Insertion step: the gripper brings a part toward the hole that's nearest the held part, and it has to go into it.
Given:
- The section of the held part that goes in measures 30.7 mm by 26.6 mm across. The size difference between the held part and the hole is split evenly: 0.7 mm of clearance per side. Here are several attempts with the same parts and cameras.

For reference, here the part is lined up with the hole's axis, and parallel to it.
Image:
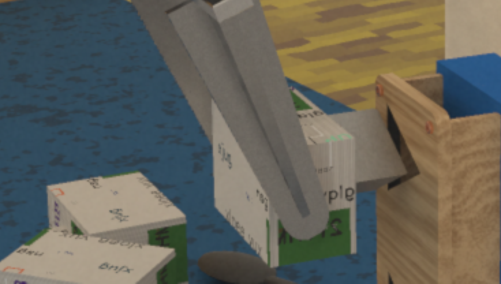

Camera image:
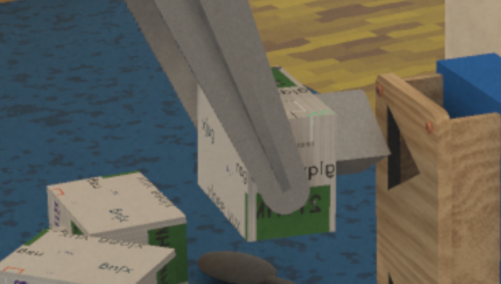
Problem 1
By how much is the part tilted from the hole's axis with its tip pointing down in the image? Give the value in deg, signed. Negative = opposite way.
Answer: 2
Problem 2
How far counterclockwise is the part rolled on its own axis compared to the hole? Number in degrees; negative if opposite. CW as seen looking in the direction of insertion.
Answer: 1
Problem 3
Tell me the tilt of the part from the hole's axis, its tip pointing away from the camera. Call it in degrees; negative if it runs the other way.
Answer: -1

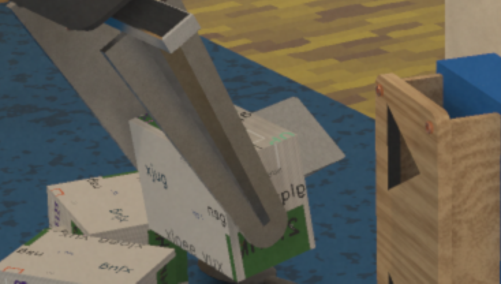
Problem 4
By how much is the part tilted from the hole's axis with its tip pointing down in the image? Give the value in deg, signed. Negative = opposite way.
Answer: -12
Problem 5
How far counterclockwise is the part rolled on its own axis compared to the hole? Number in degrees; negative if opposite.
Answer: 0
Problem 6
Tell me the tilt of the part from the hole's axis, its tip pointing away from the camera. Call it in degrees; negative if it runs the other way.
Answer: 9

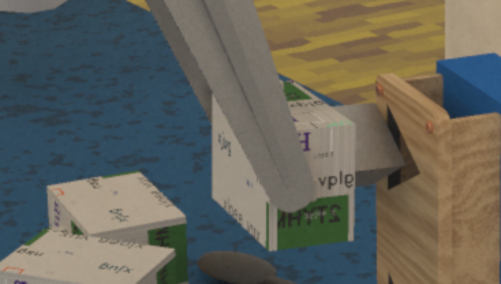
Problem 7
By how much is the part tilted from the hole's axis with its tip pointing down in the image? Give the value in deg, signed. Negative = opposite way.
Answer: 2
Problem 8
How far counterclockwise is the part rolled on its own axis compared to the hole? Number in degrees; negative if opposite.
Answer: 2
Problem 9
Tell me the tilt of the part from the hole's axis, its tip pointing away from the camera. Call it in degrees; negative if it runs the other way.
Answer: 2

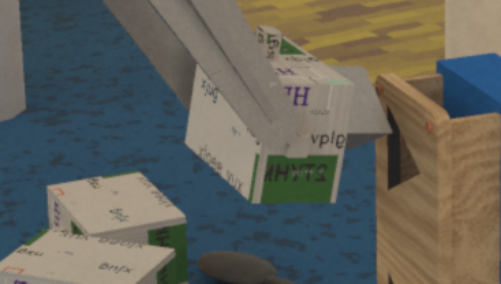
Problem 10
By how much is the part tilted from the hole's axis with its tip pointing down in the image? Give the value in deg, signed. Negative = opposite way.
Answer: 8
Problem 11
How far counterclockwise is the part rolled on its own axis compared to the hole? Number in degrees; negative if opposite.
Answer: -1
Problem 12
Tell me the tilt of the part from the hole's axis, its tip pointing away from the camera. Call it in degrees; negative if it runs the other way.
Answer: 8

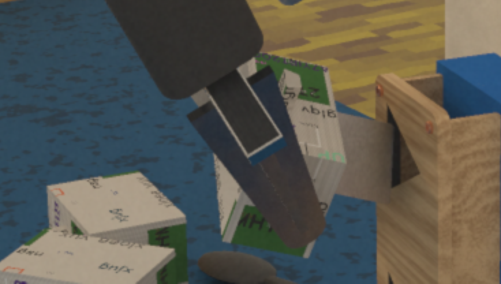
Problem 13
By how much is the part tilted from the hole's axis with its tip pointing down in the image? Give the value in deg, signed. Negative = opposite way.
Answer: 20
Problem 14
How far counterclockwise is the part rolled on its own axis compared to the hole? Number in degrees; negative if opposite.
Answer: -18
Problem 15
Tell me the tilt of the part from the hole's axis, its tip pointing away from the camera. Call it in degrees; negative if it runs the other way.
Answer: -3
